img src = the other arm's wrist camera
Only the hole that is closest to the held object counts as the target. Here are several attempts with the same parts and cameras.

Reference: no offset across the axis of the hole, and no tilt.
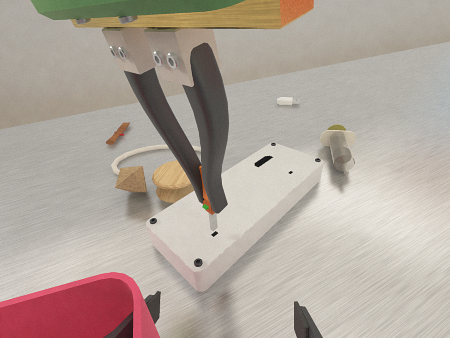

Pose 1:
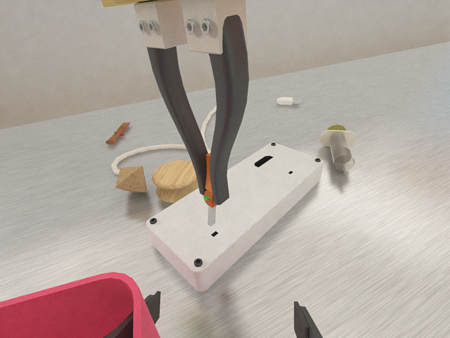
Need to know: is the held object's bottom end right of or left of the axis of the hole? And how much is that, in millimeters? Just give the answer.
left, 1.4 mm
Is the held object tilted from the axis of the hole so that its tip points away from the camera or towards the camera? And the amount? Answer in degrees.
towards, 5°
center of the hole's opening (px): [214, 233]

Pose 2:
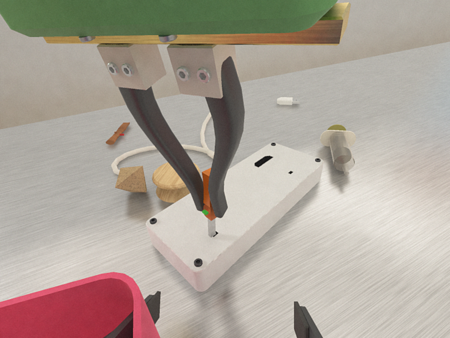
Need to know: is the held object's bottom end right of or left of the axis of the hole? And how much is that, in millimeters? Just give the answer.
left, 1.8 mm
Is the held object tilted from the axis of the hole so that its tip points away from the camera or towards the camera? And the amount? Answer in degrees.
towards, 3°
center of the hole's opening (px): [214, 233]

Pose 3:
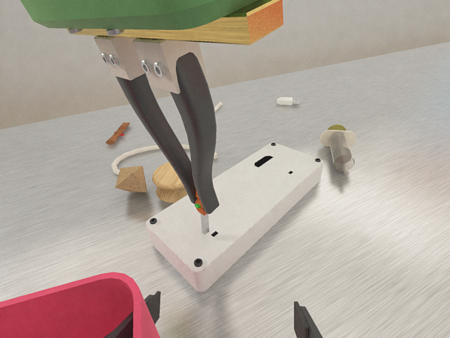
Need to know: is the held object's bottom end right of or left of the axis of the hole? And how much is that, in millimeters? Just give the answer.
left, 5.9 mm
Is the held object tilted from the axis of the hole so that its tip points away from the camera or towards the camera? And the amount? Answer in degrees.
towards, 11°
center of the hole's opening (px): [214, 233]

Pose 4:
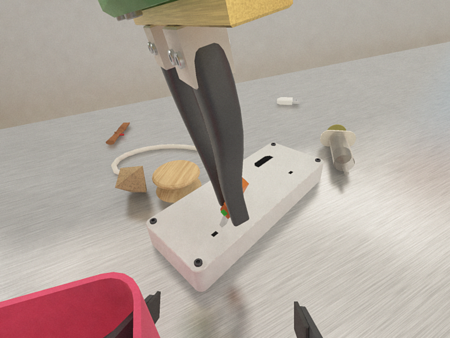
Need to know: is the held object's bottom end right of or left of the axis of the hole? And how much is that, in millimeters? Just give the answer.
right, 6.1 mm
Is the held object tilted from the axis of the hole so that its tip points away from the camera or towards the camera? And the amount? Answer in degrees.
away, 20°
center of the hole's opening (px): [214, 233]

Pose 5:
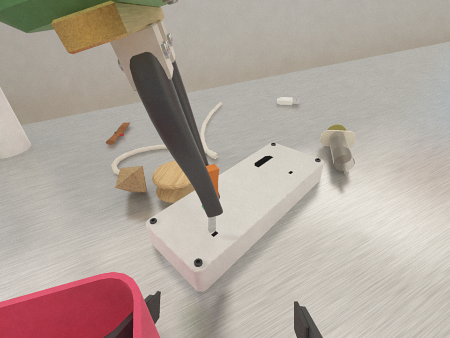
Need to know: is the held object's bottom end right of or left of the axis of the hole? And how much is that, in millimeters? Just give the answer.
left, 1.6 mm
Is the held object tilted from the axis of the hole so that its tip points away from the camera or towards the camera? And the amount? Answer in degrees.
towards, 1°
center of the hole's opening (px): [214, 233]

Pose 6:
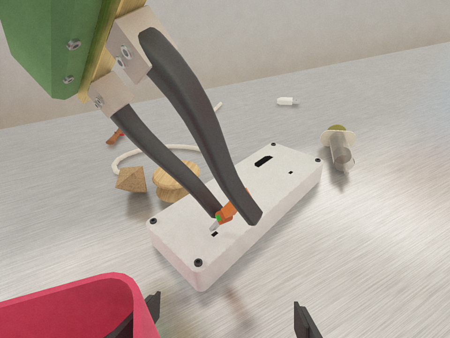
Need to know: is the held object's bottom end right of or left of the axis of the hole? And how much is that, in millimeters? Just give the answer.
left, 1.3 mm
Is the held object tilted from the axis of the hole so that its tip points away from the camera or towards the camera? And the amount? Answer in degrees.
away, 23°
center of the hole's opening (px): [214, 233]
